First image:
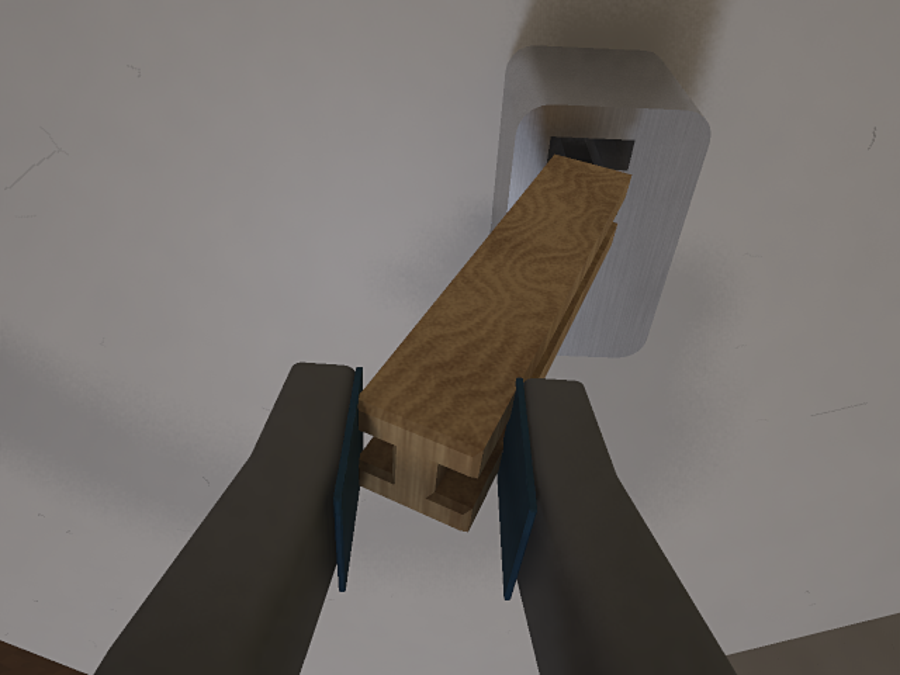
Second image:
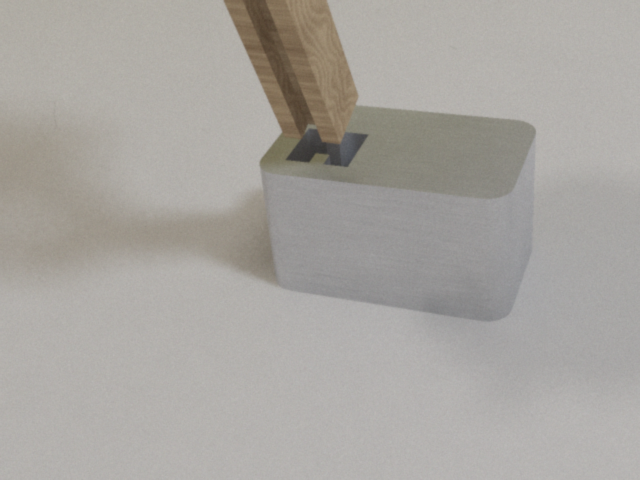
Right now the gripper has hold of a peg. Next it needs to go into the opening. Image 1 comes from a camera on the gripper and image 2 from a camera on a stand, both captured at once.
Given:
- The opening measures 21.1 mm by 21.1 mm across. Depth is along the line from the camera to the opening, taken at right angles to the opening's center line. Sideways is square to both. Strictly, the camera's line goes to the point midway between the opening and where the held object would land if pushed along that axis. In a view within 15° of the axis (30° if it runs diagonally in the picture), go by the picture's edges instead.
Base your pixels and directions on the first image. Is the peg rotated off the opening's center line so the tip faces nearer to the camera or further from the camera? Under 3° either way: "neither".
further

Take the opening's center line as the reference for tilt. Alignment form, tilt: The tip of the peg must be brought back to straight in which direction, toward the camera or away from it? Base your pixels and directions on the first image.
The tip must be brought back 12° toward the camera.

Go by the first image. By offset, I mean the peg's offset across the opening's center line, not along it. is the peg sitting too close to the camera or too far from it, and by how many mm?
too close to the camera, 1 mm

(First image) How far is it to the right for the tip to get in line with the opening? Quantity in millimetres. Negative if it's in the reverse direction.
2

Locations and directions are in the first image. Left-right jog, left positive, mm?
-2 mm

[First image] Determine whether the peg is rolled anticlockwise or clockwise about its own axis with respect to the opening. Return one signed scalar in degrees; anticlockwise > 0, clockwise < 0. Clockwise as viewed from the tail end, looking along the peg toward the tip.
-2

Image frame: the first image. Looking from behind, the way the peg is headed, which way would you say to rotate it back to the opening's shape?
Counterclockwise.

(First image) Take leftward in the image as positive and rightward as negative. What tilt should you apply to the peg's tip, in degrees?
21°

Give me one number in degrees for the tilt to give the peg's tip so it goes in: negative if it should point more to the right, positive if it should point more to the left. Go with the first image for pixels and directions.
+21°
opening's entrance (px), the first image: x=585, y=177
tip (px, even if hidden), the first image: x=584, y=198
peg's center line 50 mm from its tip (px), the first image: x=516, y=306
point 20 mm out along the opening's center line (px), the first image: x=598, y=216
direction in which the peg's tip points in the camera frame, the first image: [0.41, -0.57, 0.71]
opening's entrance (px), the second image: x=327, y=147
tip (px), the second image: x=322, y=118
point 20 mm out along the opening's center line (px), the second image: x=322, y=91
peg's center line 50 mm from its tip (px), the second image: x=278, y=5
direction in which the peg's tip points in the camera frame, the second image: [0.24, 0.53, 0.81]
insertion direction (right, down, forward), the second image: [0.09, 0.82, 0.56]
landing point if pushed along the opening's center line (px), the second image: x=325, y=149
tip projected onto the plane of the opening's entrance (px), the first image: x=578, y=177

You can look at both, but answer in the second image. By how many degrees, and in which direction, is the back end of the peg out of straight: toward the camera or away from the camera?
22°, toward the camera

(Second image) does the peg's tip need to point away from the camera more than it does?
no
